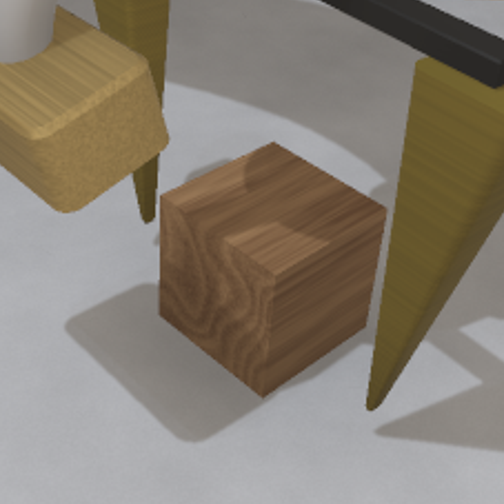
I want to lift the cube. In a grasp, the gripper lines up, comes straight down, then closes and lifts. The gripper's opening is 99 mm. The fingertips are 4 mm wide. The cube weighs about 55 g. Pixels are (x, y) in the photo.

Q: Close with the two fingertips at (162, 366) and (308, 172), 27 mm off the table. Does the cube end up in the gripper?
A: No.
